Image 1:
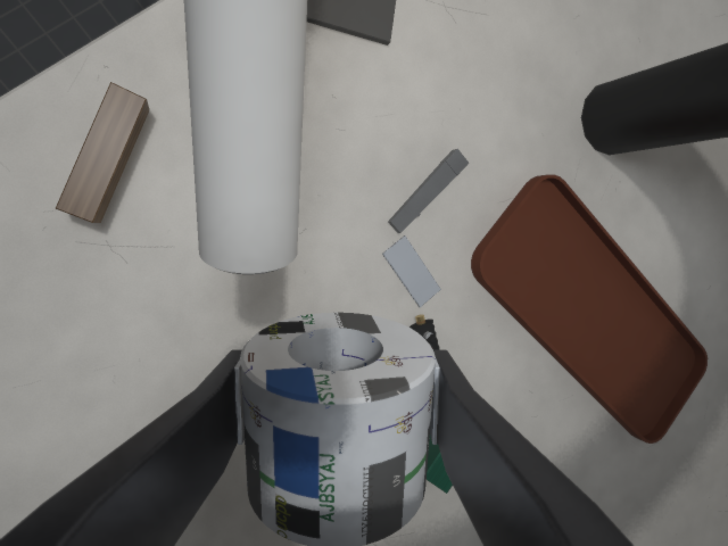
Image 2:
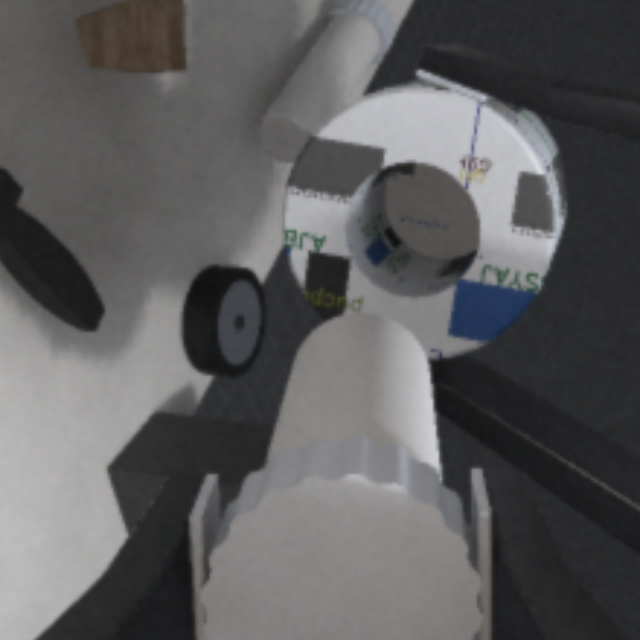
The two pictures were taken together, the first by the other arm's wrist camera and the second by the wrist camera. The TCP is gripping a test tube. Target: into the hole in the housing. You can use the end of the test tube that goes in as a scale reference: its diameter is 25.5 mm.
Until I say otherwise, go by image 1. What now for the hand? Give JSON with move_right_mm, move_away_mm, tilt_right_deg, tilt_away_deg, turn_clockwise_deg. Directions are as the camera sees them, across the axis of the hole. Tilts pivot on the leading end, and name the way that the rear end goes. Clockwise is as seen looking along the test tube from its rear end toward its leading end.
{"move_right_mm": 23.4, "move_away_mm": 0.3, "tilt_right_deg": -3, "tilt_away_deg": 10, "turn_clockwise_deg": 0}
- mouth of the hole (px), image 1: (335, 347)
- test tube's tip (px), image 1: (249, 254)
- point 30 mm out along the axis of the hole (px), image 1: (336, 247)
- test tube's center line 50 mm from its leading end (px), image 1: (247, 50)
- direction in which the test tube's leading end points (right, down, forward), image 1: [-0.09, 0.88, 0.46]
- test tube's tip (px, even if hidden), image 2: (361, 379)
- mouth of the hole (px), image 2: (412, 230)
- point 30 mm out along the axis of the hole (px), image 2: (383, 258)
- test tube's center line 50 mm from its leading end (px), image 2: (353, 472)
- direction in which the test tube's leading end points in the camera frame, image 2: [-0.01, -0.22, 0.98]
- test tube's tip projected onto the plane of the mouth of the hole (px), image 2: (390, 340)
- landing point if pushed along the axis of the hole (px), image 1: (253, 350)
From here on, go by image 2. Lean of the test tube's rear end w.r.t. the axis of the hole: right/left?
right
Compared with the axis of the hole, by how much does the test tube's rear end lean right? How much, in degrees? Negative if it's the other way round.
+10.7
